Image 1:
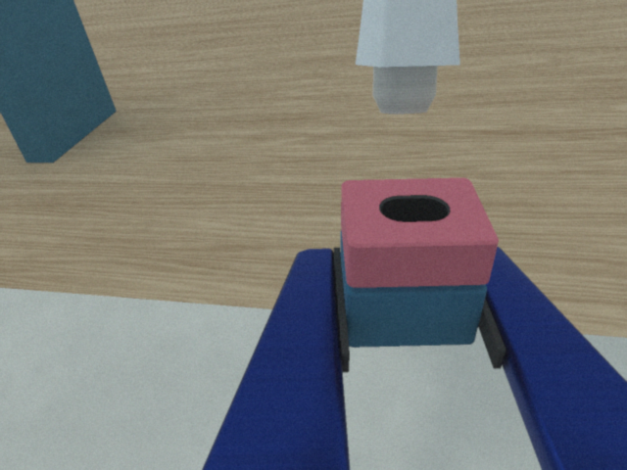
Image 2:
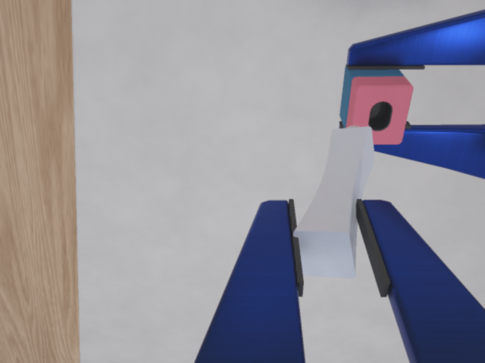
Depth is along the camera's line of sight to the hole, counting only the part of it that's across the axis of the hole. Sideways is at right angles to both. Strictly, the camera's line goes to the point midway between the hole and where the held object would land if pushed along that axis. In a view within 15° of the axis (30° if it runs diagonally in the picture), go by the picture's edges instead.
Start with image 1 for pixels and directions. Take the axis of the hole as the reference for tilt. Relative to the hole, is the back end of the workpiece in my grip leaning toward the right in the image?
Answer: No

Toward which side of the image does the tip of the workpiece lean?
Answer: Right

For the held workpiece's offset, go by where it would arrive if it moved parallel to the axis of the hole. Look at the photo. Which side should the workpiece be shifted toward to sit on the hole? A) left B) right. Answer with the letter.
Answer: B

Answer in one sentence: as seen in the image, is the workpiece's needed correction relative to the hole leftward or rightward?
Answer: Its needed correction is rightward.

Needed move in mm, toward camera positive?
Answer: 10.0 mm

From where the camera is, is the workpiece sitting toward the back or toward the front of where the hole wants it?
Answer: back

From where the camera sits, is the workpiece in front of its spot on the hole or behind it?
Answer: behind

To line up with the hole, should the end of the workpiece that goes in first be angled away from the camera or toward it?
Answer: away

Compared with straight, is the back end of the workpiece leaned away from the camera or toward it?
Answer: Away from the camera

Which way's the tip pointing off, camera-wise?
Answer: Toward the camera.
